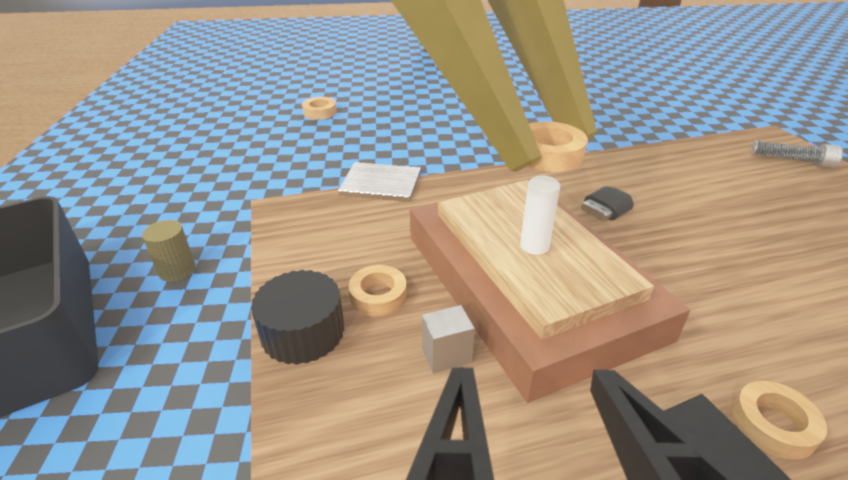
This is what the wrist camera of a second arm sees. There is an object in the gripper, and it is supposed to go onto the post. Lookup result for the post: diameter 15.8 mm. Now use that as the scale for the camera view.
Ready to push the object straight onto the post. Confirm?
Yes. It's lined up and straight, so slide it straight on.
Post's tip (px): (544, 182)
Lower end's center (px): (548, 155)
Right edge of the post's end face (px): (558, 184)
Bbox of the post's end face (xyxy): [531, 175, 558, 189]
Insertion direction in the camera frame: [0.01, 0.80, 0.60]
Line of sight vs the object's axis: 62.8°
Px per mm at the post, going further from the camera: 1.0
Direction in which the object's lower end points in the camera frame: [0.01, 0.80, 0.60]
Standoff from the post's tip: 15.2 mm
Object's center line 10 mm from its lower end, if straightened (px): (551, 136)
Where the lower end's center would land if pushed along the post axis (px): (544, 182)
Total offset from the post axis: 0.1 mm
